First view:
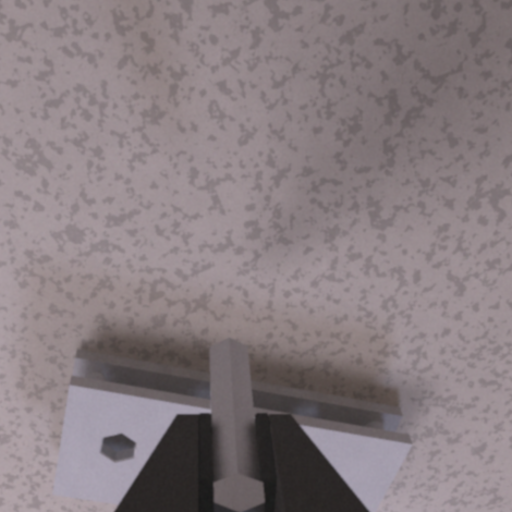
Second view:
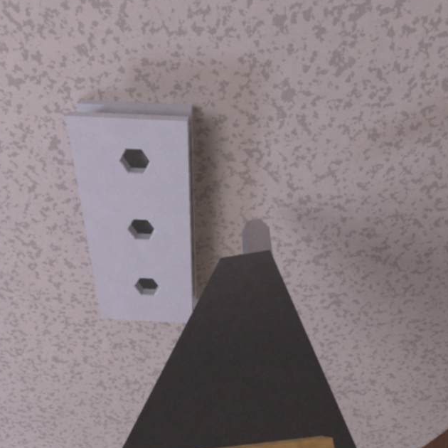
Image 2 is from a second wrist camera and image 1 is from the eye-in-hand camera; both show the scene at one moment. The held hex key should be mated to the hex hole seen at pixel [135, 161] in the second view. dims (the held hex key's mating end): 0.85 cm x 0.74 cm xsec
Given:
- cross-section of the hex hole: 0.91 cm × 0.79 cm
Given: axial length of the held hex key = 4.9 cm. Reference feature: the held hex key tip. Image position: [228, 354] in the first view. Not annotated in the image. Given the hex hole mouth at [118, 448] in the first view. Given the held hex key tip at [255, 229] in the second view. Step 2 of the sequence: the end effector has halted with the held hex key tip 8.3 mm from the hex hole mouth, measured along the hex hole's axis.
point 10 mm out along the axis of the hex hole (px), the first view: [115, 478]
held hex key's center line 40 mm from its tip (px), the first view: [236, 490]
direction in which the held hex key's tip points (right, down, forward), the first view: [0.00, -0.58, 0.81]
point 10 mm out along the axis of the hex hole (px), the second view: [127, 177]
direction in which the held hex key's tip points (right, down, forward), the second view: [0.00, -0.58, 0.81]
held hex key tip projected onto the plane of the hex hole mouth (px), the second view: [255, 214]
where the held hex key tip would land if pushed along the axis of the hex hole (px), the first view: [226, 331]

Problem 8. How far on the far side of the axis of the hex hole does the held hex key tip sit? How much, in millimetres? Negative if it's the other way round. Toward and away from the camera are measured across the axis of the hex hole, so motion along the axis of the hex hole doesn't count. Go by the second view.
9.2

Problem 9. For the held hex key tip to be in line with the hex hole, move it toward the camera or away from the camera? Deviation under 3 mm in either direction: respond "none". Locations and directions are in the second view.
toward

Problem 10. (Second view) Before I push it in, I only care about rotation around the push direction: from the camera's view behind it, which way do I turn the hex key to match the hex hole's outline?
Clockwise

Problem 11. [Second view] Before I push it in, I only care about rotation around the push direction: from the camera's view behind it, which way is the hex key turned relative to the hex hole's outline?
Counterclockwise

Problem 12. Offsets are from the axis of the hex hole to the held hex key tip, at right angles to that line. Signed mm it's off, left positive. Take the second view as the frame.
-40.2 mm
